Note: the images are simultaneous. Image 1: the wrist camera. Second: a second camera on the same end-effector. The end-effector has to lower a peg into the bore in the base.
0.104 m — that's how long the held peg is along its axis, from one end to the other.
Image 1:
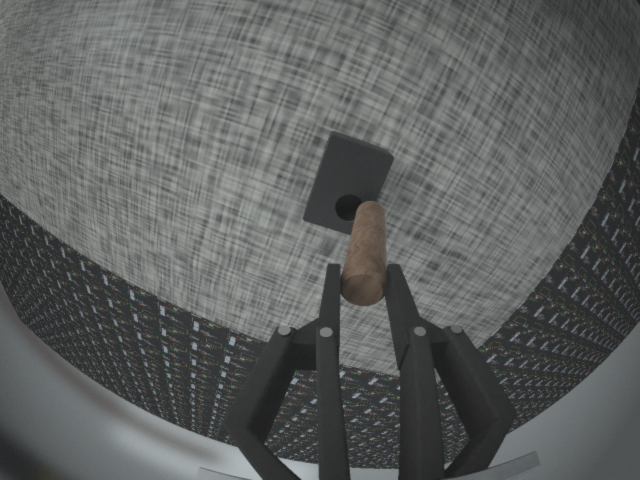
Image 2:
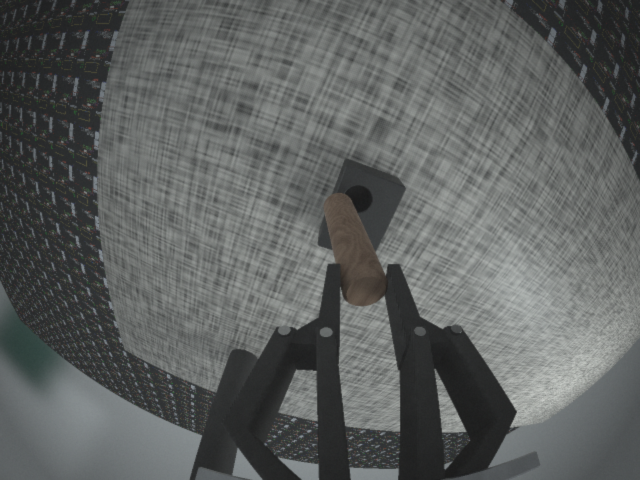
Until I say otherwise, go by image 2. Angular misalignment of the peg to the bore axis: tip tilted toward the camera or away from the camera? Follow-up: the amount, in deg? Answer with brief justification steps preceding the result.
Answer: Tip at [337, 205]
50 mm back along its center line: [348, 236]
If it were straight, that would be at [337, 234]
The difference has a component of 3.5 px away from the camera
At about 1.34 px/mm, that's 3.5 / 1.34 = 2.6 mm
Its tail end leans asin(2.6 / 50) = 3° that way, so its tip points toward the camera
Final answer: Toward, 3 degrees

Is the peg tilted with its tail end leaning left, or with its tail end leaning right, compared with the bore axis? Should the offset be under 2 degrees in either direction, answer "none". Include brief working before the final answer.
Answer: Tip at [337, 205]
50 mm back along its center line: [348, 236]
If it were straight, that would be at [337, 234]
The difference has a component of 10.6 px right
At about 1.52 px/mm, that's 10.6 / 1.52 = 7.0 mm
Its tail end leans asin(7.0 / 50) = 8° that way, so its tip points left
Final answer: Right
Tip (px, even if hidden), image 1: [370, 213]
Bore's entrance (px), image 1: [349, 208]
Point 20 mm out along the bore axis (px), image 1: [350, 217]
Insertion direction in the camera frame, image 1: [0.07, -0.49, 0.87]
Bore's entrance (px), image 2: [357, 199]
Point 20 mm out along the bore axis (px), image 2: [359, 208]
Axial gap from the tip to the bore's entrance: 12.5 mm
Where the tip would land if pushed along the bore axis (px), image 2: [337, 200]
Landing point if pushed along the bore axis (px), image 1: [369, 207]

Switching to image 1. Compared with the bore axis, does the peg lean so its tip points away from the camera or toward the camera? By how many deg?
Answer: Away, 4 degrees

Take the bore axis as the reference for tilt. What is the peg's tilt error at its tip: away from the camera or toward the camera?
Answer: The tip is off by 4° away from the camera.
